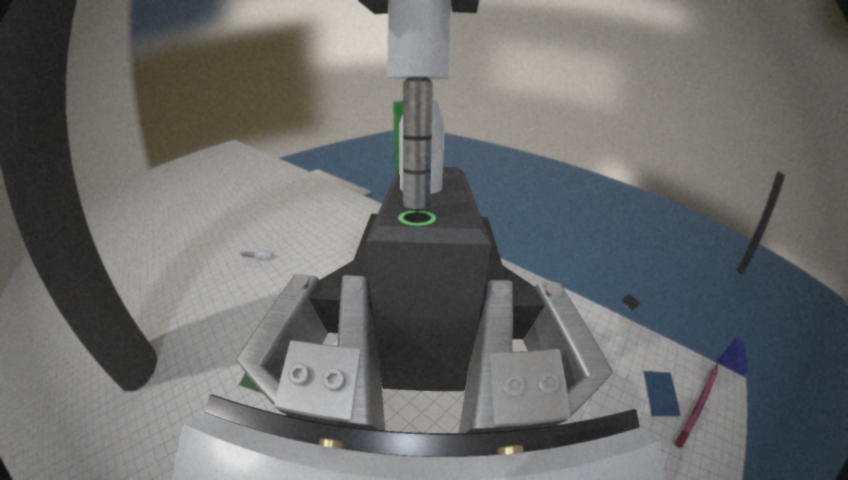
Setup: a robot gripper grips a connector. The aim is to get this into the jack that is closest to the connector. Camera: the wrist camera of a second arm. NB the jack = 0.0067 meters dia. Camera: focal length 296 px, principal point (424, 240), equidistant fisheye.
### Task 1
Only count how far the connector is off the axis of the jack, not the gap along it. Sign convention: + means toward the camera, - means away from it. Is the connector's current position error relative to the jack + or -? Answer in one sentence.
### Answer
The error is -.
